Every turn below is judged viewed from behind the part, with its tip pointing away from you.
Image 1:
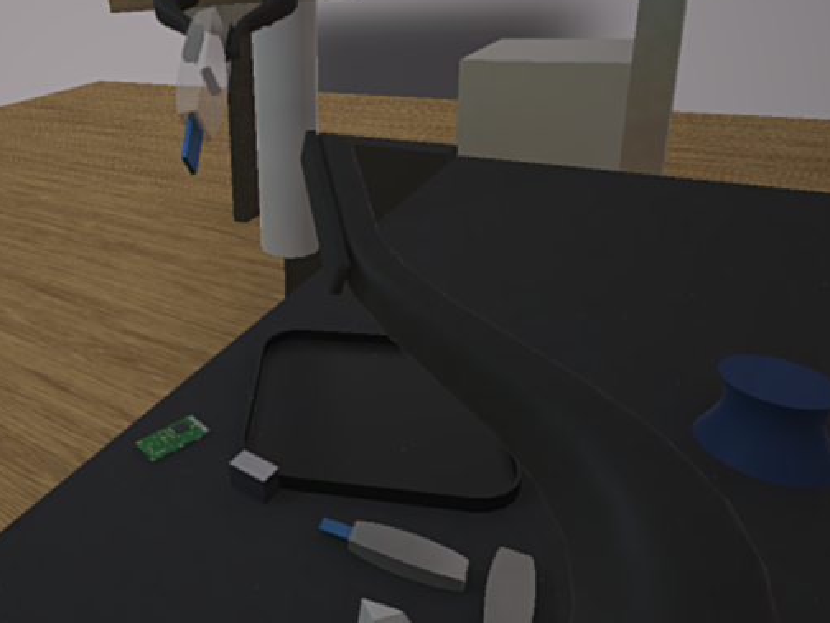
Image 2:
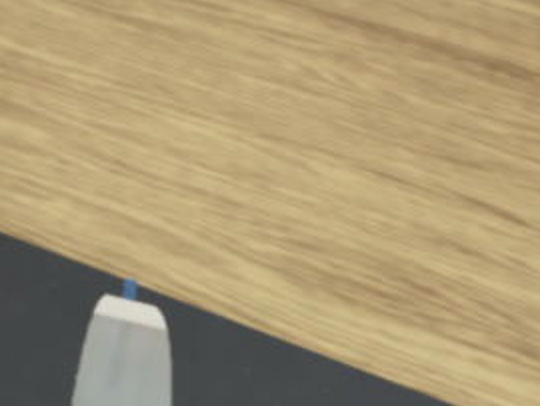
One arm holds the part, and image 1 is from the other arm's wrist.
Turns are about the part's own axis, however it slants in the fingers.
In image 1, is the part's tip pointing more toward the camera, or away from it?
Toward
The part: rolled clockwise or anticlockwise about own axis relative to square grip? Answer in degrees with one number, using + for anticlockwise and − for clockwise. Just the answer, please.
-14
